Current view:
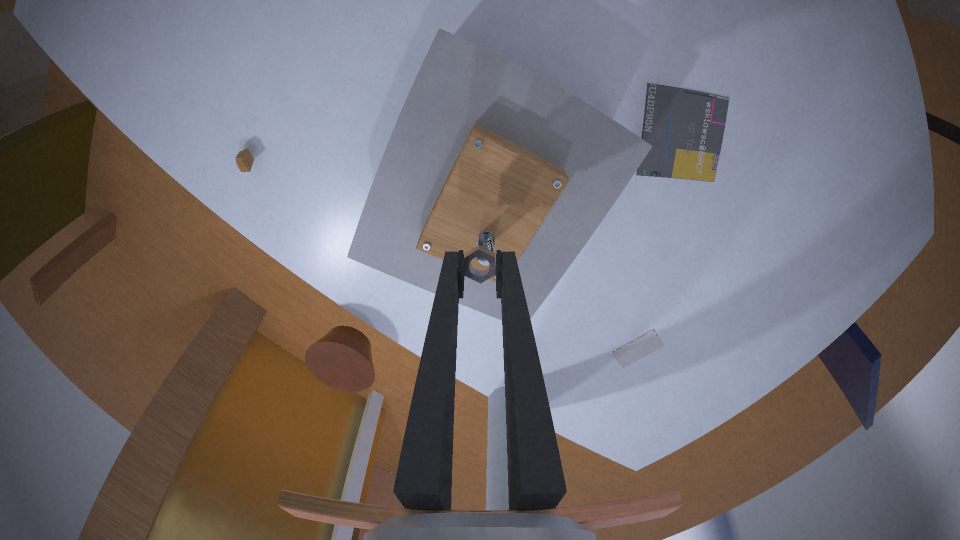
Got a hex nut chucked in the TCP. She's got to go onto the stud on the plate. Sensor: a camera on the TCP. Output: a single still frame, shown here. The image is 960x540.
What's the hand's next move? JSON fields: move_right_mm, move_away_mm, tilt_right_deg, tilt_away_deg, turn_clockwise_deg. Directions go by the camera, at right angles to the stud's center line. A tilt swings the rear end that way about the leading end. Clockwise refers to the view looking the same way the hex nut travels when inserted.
{"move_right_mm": 2.6, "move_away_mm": 1.0, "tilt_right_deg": 3, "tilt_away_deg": 13, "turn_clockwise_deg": 0}
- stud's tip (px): (485, 258)
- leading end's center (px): (480, 261)
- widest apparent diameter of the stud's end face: 18 px
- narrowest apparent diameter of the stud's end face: 15 px
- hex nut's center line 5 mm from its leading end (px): (480, 264)
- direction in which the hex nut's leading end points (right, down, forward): [0.08, -0.34, 0.94]
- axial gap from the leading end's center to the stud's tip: 5 mm
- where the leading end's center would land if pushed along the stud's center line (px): (481, 256)
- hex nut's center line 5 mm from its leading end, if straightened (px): (480, 266)
